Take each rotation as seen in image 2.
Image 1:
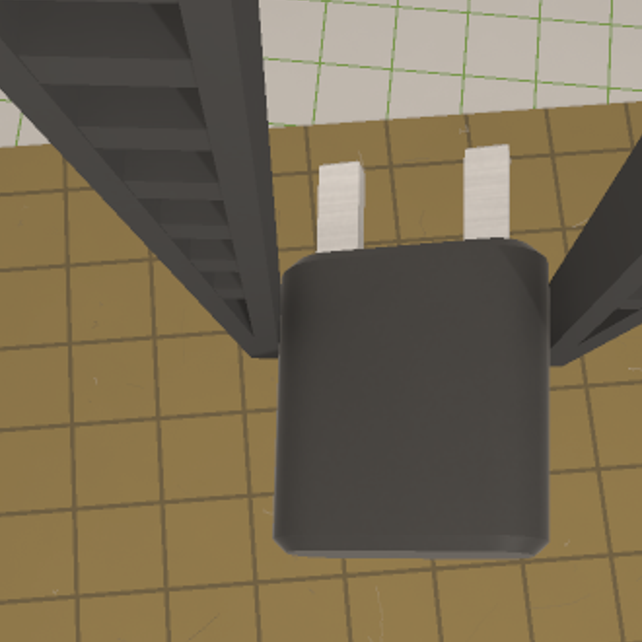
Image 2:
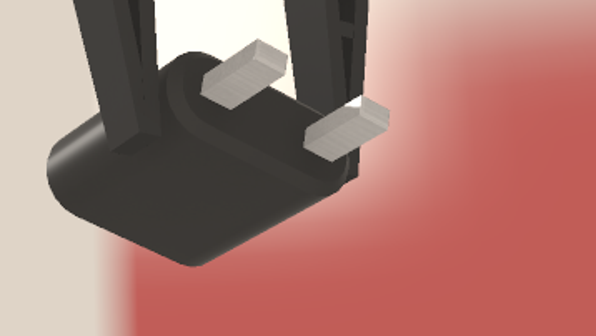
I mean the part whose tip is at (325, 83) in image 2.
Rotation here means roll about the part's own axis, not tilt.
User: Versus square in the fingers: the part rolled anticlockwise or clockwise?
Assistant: Clockwise
